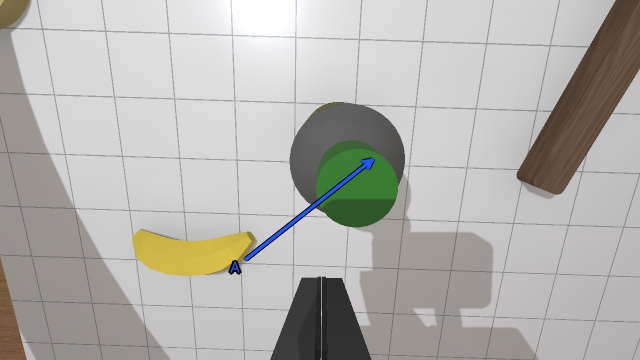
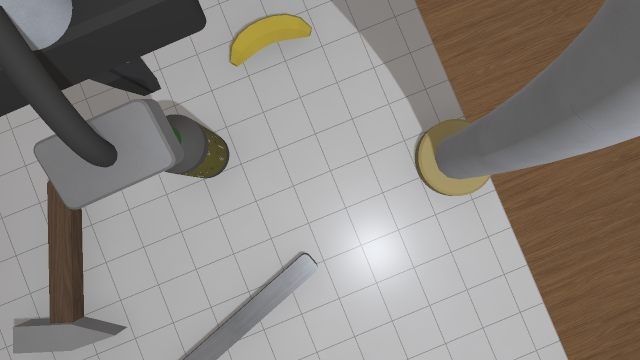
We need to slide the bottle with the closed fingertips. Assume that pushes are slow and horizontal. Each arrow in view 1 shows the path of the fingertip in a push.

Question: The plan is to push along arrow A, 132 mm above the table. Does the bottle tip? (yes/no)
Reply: yes

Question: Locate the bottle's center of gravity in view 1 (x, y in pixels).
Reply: (341, 149)
